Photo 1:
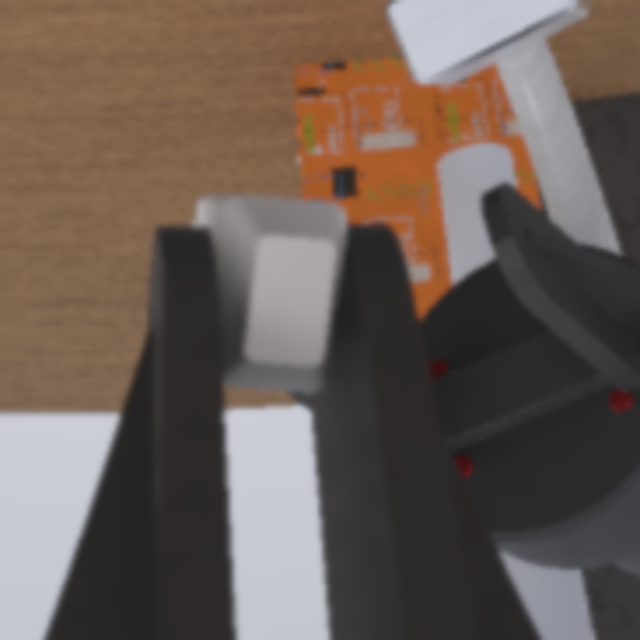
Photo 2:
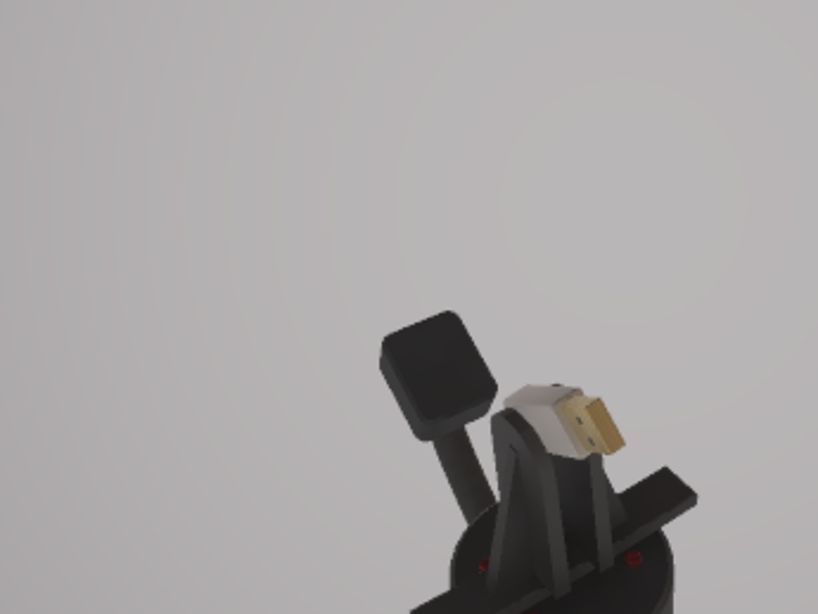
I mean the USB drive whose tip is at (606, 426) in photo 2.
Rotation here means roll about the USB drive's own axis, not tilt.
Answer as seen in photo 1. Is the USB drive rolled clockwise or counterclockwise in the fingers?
clockwise

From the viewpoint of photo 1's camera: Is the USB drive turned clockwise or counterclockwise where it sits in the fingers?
clockwise
